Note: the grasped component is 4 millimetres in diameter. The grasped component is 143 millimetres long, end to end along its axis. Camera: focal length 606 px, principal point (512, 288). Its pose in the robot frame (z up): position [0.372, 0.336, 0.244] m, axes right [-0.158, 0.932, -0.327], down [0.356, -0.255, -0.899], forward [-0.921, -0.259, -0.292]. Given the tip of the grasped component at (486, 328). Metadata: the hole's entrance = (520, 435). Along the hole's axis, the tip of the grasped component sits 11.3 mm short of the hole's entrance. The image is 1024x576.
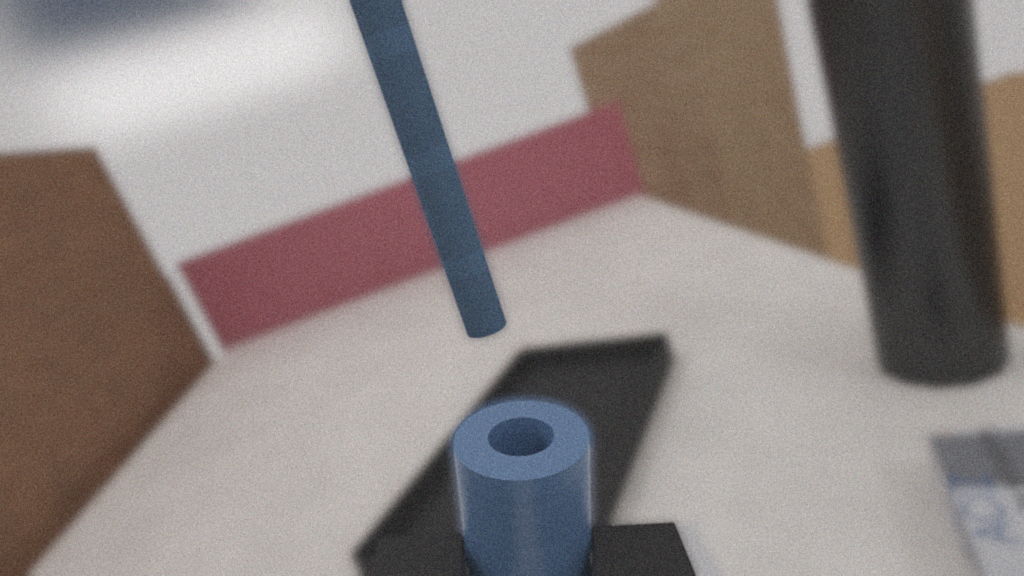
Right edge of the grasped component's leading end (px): (507, 322)
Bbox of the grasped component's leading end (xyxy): [466, 318, 507, 339]
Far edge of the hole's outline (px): (519, 417)
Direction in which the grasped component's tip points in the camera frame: [0.28, 0.90, 0.34]
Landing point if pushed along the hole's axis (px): (495, 430)
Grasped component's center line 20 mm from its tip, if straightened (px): (468, 109)

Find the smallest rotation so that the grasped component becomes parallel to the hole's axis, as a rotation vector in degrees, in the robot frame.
[-13, -2, 1]

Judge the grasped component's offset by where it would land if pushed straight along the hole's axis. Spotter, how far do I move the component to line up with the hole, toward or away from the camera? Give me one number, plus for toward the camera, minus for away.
+1.3 mm

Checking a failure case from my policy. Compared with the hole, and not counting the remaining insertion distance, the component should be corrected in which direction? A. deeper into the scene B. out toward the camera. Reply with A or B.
B

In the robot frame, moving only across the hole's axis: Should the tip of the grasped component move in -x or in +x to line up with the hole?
+x

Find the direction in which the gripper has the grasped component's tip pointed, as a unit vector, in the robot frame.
[-0.03, -0.05, -1.00]

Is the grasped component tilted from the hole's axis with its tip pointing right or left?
Right

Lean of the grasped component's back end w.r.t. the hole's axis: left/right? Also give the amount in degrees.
Left, 13.0°

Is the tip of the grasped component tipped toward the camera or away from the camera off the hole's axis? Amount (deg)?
Toward, 0.7°

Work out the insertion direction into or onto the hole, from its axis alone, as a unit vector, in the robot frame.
[0.00, -0.27, -0.96]
